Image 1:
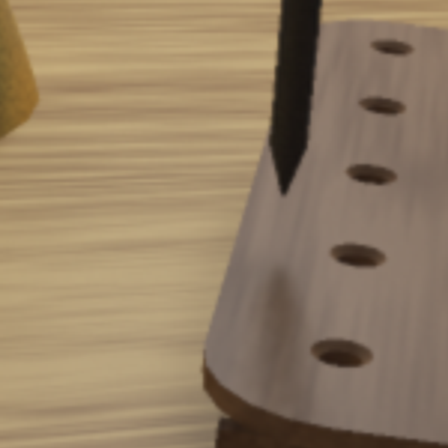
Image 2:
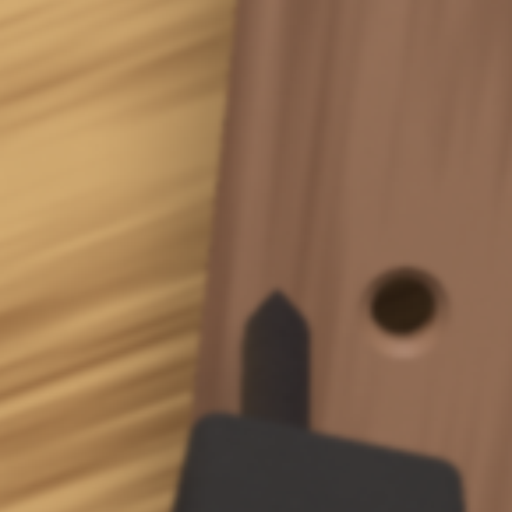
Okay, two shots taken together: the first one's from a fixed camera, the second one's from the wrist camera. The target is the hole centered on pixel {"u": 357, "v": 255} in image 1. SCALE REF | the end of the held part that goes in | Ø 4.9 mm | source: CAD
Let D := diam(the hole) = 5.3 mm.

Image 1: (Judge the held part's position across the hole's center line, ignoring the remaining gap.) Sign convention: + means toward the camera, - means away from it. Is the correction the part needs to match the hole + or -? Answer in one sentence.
The correction is +.

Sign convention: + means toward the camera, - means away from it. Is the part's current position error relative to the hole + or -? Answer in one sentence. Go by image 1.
The error is -.

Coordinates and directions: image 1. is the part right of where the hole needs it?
no

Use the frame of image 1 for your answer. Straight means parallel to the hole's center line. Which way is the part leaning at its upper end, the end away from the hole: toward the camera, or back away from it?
Toward the camera
